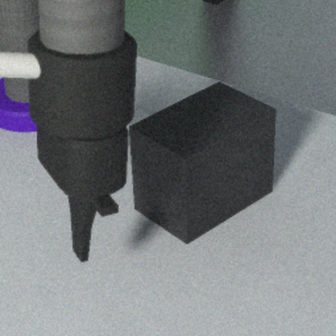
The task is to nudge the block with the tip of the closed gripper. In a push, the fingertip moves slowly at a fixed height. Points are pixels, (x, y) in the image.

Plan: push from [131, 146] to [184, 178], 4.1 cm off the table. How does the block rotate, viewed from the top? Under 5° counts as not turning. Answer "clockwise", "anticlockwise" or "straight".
anticlockwise
